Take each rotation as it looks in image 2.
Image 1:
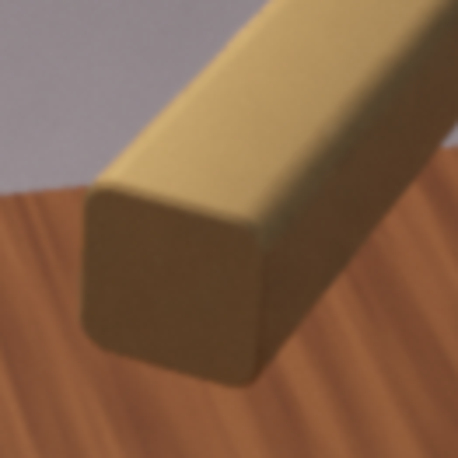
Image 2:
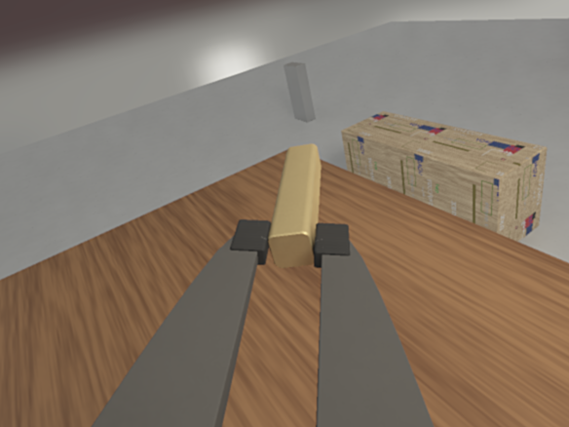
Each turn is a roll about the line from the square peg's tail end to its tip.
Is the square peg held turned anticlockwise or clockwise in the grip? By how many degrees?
Anticlockwise, 12 degrees
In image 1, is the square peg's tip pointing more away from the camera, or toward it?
Toward
